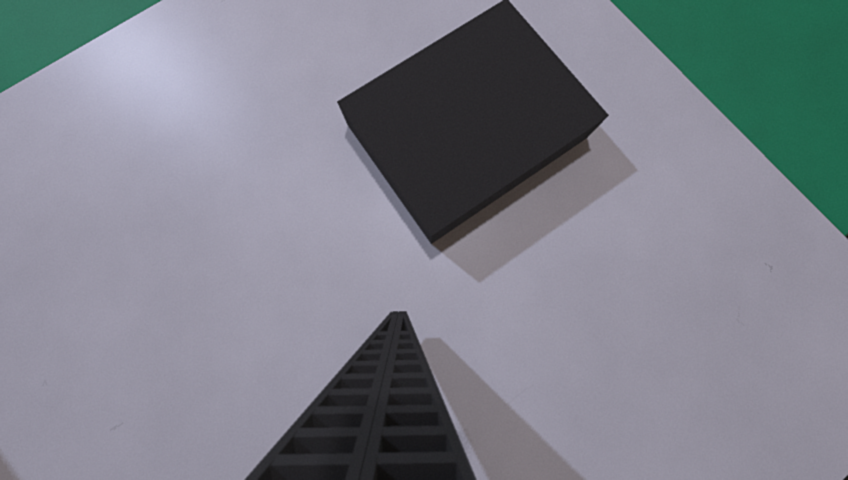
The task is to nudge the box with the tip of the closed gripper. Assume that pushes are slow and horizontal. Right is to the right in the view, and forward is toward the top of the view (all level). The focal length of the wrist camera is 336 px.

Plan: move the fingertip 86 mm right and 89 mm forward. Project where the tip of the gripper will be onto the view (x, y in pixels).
(588, 119)

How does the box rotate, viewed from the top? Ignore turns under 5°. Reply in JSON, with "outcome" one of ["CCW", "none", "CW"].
{"outcome": "CCW"}

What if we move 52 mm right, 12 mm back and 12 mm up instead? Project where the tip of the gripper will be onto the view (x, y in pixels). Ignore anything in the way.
(538, 353)

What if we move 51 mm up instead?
(383, 326)

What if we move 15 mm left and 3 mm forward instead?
(361, 311)
